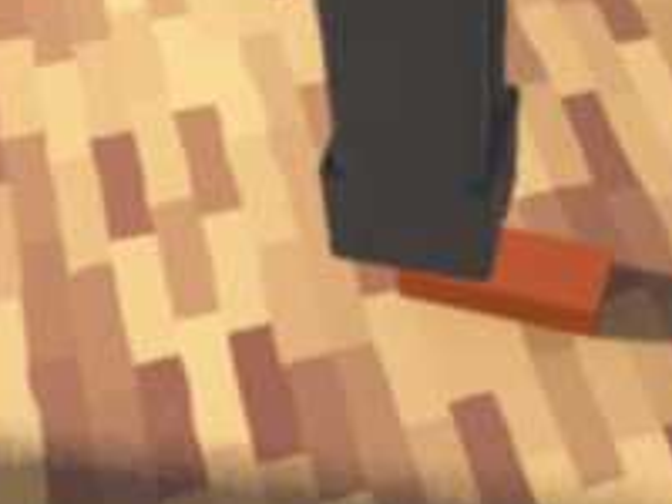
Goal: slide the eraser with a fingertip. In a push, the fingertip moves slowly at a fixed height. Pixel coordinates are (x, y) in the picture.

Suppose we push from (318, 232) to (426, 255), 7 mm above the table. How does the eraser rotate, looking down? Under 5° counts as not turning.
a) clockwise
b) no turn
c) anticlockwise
b
